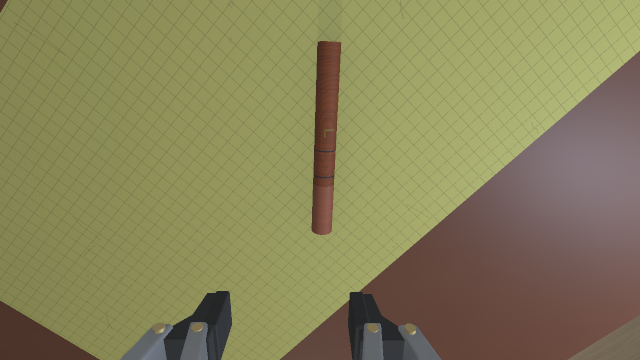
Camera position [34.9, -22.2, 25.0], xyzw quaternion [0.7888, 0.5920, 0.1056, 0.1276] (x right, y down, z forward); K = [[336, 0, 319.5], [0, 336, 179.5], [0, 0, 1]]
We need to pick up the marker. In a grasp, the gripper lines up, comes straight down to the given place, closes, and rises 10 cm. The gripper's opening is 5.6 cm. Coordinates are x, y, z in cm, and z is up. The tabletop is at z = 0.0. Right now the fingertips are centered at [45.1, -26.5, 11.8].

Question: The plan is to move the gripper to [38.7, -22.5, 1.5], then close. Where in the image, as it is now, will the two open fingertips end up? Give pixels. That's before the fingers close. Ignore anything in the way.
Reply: [285, 121] and [365, 122]

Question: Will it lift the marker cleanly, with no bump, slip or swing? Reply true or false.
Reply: false
